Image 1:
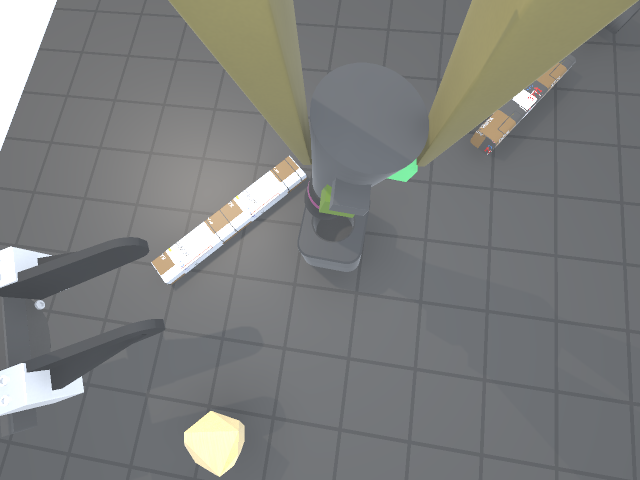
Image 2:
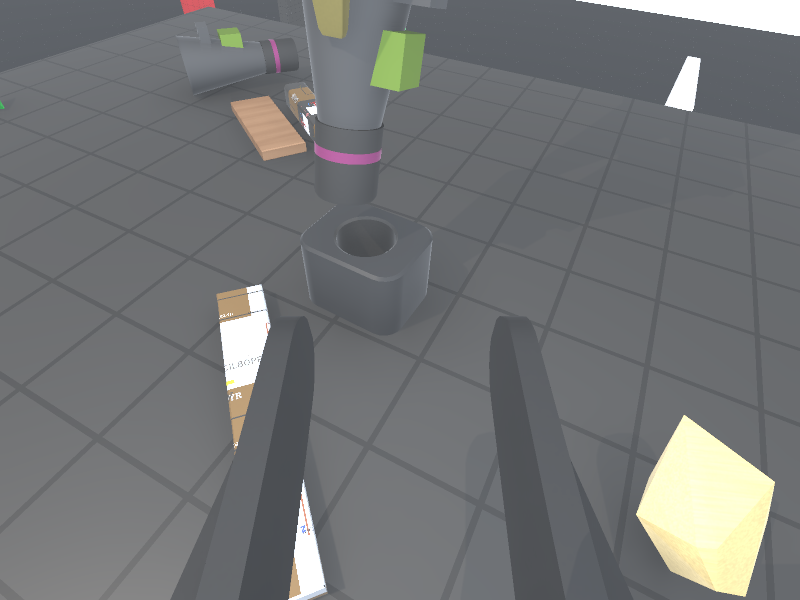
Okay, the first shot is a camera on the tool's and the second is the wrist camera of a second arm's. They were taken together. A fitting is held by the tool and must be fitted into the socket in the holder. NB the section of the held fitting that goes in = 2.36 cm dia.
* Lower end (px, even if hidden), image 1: (325, 200)
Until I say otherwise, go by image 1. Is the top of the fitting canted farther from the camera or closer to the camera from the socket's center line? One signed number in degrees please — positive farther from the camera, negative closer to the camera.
-3
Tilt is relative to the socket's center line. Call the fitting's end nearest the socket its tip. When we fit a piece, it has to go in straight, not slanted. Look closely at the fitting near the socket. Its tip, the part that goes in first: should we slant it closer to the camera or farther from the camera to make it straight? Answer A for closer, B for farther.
A
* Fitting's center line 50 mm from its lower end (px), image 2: (354, 42)
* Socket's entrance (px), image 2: (365, 235)
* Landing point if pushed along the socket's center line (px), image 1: (326, 212)
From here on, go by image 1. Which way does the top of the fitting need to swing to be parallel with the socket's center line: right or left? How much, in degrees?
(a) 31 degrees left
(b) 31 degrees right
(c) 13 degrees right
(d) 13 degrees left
d
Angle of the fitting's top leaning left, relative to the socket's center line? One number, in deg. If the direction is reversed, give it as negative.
-13
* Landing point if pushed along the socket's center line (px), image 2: (348, 237)
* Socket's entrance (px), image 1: (333, 221)
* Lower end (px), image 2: (345, 193)
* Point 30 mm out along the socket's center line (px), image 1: (331, 205)
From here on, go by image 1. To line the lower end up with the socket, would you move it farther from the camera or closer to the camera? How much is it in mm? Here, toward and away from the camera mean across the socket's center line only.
Closer, 6.5 mm
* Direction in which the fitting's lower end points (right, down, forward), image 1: [-0.16, 0.21, 0.96]
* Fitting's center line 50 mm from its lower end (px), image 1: (346, 162)
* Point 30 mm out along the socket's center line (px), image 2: (363, 171)
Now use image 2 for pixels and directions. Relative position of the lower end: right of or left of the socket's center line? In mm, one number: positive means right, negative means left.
-7.1
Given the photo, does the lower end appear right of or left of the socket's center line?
Left
